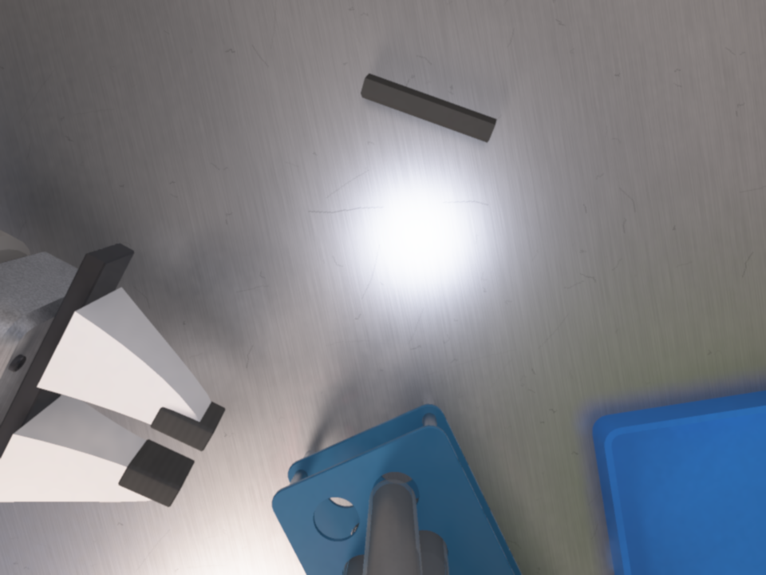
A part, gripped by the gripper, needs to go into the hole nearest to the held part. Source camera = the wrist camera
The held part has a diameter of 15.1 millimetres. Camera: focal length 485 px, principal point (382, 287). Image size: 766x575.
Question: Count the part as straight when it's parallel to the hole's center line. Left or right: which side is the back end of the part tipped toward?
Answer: Right
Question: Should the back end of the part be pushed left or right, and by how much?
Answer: Left, 3°
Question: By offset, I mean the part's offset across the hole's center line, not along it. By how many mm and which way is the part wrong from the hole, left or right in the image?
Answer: 1 mm left
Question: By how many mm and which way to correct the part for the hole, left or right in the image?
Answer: 1 mm right
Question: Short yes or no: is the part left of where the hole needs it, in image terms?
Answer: Yes
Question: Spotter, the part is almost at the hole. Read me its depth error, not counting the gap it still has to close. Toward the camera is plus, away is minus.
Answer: -1 mm
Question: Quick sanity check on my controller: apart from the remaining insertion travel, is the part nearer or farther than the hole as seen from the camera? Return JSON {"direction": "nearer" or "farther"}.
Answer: {"direction": "farther"}
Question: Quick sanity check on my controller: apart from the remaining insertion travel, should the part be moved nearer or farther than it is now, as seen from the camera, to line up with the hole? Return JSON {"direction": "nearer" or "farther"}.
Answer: {"direction": "nearer"}
